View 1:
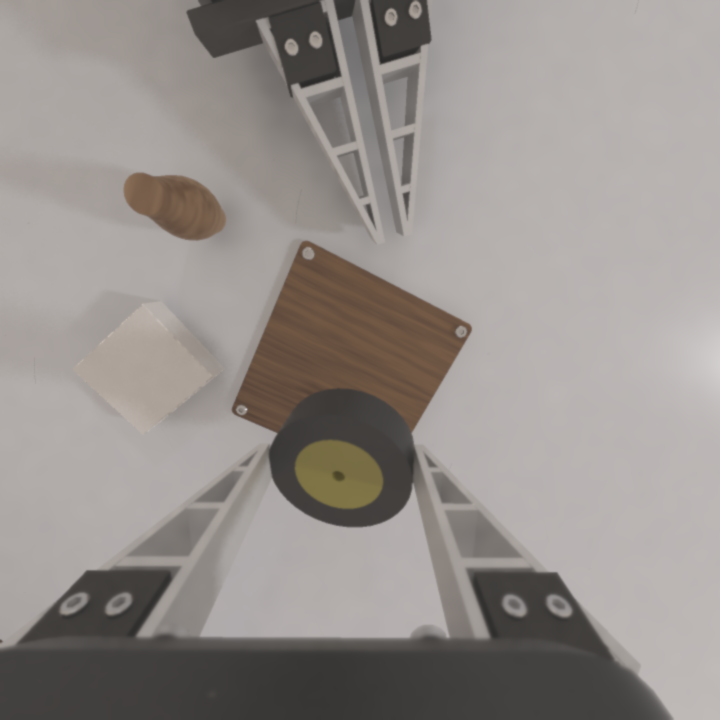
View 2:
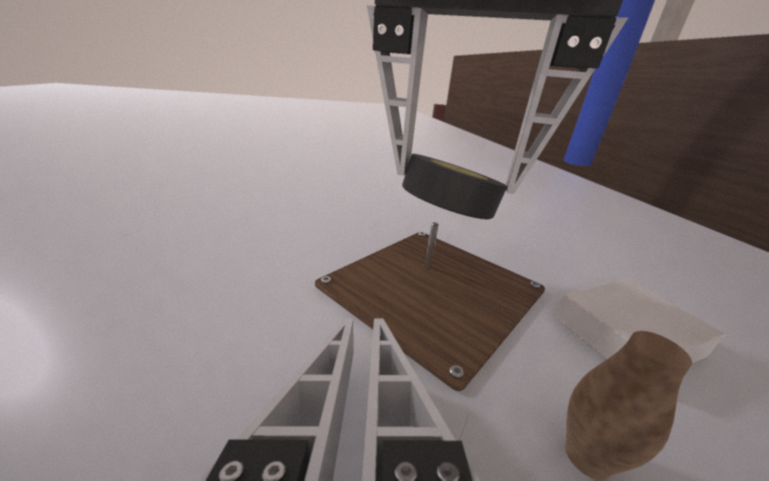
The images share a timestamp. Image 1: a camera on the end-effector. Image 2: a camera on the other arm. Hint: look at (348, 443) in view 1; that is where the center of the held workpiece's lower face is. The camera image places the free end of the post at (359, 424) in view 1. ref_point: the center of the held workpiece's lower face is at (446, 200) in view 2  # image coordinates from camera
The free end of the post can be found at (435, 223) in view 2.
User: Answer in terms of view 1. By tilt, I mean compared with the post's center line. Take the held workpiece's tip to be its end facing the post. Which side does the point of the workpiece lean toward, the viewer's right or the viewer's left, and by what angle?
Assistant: The viewer's right, 10°
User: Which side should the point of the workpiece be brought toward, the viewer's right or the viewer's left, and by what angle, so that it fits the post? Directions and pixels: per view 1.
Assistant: The viewer's left, 10°
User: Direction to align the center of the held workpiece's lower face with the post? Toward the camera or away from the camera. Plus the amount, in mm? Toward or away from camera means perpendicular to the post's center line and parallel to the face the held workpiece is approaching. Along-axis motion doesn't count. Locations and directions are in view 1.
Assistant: toward, 2 mm
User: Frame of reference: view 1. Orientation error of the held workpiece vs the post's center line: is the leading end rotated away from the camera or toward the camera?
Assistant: toward
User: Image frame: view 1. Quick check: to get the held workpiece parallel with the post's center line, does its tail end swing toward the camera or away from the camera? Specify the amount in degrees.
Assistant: toward, 11°
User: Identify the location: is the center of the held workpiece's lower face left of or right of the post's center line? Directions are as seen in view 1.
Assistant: left
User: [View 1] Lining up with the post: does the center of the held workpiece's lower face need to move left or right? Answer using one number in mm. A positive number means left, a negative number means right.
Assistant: -4
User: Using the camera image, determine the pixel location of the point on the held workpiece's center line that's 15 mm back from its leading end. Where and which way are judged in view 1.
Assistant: (340, 469)
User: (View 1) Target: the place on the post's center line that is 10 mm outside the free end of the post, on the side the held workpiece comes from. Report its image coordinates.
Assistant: (359, 435)
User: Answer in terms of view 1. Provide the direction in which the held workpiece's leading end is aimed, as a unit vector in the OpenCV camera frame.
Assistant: [0.17, -0.43, 0.88]
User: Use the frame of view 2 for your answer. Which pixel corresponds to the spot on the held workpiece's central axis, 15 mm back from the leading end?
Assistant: (456, 175)
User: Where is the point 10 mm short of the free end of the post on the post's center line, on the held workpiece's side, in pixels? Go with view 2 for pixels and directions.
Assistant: (437, 207)
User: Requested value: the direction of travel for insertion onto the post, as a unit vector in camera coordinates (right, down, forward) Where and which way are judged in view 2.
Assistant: [-0.08, 0.88, 0.47]
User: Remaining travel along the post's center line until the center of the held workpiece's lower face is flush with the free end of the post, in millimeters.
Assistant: 14 mm
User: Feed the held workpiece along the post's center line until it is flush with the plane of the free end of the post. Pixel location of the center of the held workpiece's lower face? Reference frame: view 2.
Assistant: (442, 223)
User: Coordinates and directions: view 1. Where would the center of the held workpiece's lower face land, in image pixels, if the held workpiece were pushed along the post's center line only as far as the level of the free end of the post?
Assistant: (350, 428)
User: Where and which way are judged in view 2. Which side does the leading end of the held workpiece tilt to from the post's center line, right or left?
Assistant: left
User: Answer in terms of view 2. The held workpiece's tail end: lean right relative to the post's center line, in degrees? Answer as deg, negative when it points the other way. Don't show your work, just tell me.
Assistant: 11
